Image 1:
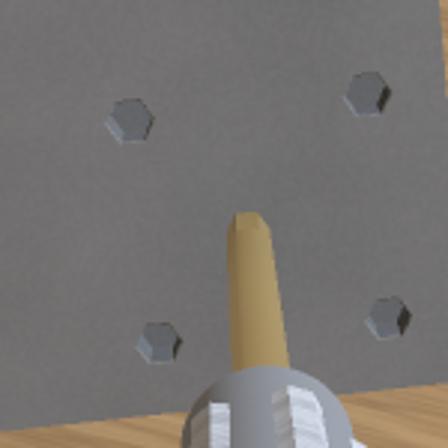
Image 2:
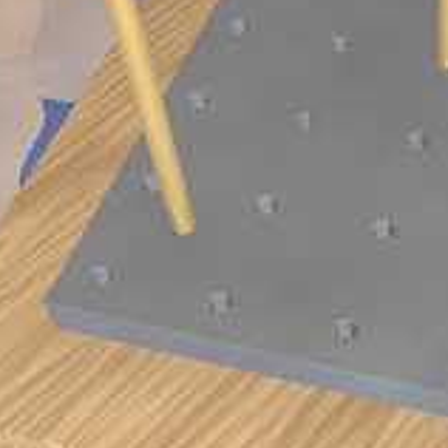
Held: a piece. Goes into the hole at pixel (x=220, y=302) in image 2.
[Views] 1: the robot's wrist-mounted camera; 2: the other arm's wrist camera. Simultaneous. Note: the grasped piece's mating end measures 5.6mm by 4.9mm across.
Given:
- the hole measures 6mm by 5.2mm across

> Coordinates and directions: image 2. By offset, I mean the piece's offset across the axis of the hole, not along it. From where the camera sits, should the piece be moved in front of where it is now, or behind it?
in front
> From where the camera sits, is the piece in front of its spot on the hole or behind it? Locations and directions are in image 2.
behind
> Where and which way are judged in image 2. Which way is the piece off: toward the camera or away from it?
Away from the camera, 22.8 mm.
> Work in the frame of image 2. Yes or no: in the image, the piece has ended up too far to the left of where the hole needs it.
Yes
